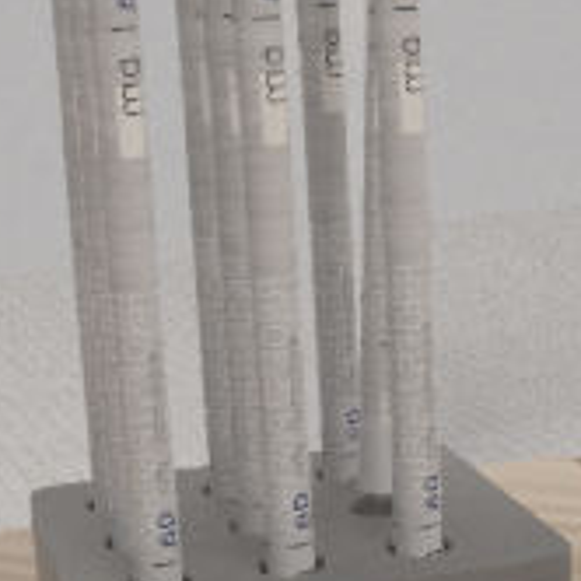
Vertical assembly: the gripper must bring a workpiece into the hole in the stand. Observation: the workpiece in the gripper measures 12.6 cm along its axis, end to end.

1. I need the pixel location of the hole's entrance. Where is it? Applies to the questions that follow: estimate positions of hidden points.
(378, 506)

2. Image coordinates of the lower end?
(378, 493)

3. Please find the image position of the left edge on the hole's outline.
(349, 507)

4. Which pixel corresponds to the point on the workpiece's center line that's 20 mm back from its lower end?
(381, 371)

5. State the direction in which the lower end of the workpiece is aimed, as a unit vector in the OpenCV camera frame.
[0.00, 0.97, 0.23]

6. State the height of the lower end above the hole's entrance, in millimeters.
1.8

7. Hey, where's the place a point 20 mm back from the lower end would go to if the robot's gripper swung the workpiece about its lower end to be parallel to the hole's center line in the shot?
(372, 372)

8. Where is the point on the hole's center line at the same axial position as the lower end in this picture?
(377, 495)

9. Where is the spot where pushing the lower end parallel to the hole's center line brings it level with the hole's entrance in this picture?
(378, 504)

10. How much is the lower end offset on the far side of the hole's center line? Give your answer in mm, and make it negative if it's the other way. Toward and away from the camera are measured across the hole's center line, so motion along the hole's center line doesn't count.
1.0

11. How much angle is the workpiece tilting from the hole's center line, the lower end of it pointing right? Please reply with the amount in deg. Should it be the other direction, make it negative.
-4
